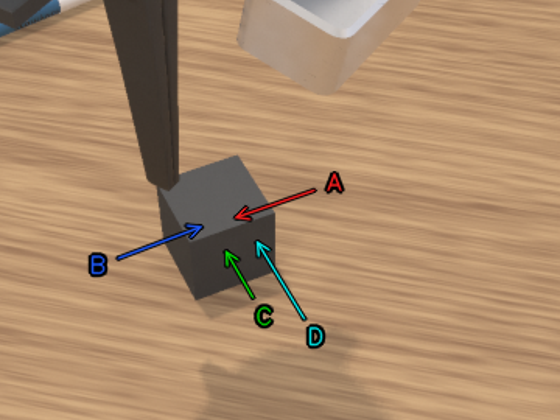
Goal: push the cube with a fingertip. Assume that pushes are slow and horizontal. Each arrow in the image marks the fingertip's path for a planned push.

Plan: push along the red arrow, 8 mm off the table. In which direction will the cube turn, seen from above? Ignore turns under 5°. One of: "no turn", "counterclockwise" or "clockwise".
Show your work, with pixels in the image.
The push goes from [314, 190] to [236, 217].
In the image, it goes mostly left.
The center of mass is at [216, 227]. Projected to the push's height, it's at [217, 244].
The push's line passes above the center of mass.
Pushing left, above the center of mass, turns it counterclockwise.
Answer: counterclockwise
